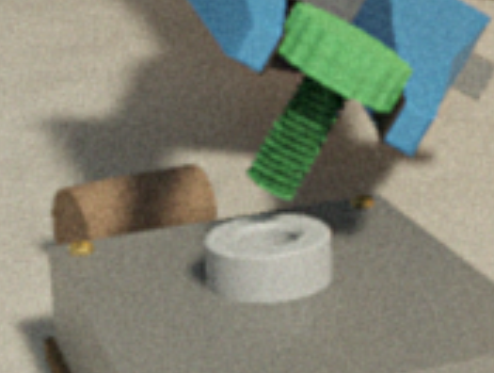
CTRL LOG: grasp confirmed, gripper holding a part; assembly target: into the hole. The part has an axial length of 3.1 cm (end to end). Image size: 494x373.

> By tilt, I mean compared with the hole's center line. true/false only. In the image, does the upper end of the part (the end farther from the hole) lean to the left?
false
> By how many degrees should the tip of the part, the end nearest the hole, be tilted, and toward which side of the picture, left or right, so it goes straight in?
33° to the right
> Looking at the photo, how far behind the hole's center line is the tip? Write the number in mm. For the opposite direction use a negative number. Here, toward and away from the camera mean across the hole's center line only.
5
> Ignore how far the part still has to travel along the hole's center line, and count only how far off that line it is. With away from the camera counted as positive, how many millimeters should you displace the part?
-5 mm
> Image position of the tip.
(268, 185)
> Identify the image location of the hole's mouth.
(267, 234)
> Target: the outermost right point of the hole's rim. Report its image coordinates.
(297, 232)
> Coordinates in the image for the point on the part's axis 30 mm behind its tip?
(352, 42)
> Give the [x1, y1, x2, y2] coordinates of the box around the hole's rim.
[237, 224, 297, 244]
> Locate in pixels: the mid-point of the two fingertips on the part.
(332, 88)
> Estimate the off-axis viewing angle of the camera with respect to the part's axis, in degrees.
76°
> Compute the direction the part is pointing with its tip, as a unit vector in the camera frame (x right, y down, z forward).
[-0.51, 0.86, 0.10]
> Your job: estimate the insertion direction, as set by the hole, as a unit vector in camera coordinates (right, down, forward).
[0.04, 0.98, 0.20]
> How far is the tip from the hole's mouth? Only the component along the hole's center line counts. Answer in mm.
7 mm
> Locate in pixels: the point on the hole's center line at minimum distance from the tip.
(265, 194)
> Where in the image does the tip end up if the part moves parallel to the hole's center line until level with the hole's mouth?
(270, 224)
